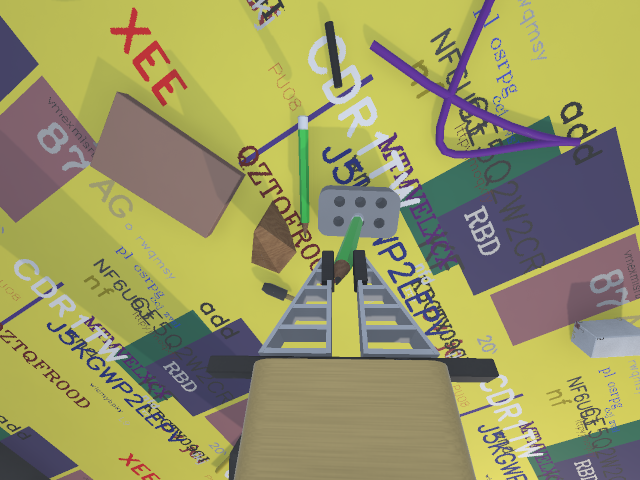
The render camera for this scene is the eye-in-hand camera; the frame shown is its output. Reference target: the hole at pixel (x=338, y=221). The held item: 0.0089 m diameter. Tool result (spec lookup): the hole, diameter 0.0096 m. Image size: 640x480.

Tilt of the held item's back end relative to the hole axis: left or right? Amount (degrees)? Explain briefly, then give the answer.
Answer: Leading end at (358, 218)
50 mm back along its center line: (351, 237)
If it were straight, that would be at (364, 239)
The difference has a component of 12.8 px left
At about 1.67 px/mm, that's 12.8 / 1.67 = 7.7 mm
Its back end leans asin(7.7 / 50) = 9° that way, so its leading end points right
So: left, 9 deg
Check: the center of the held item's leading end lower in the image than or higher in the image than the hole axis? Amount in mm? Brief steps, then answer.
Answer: Leading end at (358, 218), hole at (338, 221)
Gap along the axis ≈ 26.2 mm
Pushed straight in, it lands at (355, 210)
Its miss has a component of 11.5 px toward the top of the picture
Scale that way ≈ 1.11 px/mm
Offset = 11.5 / 1.11 = 10.4 mm
So: higher, 10.4 mm
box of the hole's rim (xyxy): [333, 216, 343, 226]
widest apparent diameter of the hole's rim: 11 px
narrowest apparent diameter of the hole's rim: 10 px
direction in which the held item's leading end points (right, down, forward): [0.21, -0.31, 0.93]
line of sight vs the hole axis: 16 deg
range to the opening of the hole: 23.9 cm
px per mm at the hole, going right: 1.1
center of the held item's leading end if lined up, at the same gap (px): (338, 230)
